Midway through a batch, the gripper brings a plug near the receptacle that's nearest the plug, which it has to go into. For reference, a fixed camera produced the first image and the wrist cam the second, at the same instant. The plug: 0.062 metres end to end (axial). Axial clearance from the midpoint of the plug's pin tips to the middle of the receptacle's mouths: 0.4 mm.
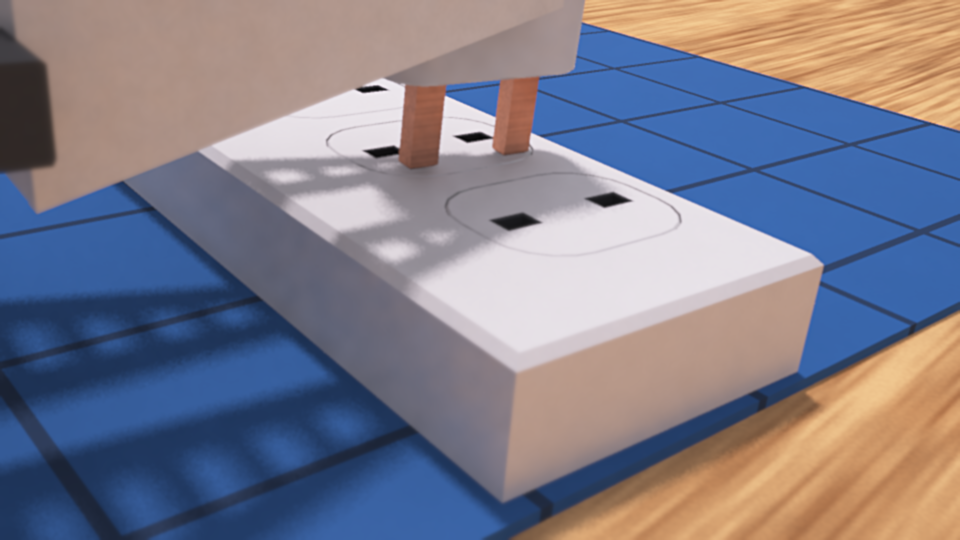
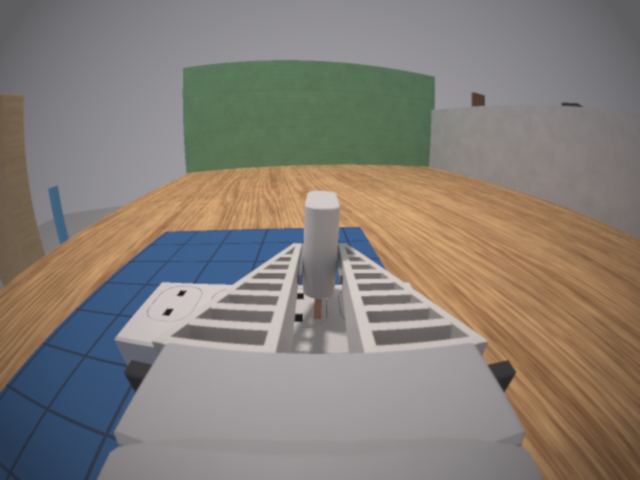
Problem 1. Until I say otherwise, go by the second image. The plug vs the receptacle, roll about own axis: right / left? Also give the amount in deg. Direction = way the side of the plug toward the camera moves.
1.6° left
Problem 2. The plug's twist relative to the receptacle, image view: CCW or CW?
CW
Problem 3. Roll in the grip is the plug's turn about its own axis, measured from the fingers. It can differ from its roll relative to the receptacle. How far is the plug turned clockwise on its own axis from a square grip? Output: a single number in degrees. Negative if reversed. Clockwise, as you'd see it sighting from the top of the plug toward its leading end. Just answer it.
0.0
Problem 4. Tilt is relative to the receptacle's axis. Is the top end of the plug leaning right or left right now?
Right
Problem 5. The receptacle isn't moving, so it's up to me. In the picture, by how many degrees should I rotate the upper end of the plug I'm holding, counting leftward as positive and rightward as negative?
2.4°
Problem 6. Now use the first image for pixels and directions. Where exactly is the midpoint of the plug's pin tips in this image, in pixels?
(465, 158)
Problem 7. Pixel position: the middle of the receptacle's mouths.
(431, 144)
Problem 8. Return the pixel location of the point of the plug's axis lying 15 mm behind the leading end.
(474, 82)
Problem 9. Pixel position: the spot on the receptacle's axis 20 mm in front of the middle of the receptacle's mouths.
(437, 44)
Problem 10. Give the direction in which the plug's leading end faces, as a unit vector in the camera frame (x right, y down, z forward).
[-0.12, 0.89, 0.44]
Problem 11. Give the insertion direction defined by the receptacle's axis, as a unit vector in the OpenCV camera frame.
[-0.08, 0.90, 0.42]
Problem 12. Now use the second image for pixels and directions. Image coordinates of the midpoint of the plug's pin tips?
(317, 305)
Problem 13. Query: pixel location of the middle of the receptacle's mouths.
(298, 306)
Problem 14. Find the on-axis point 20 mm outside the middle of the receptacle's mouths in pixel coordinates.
(297, 276)
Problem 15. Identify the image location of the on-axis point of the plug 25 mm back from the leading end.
(319, 266)
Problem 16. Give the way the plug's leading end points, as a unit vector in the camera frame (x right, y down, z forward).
[-0.04, 0.94, 0.34]
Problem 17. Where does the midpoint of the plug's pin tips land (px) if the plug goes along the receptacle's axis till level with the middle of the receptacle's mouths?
(317, 305)
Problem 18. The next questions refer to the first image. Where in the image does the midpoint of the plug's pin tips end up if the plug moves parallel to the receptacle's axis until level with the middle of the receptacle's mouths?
(465, 160)
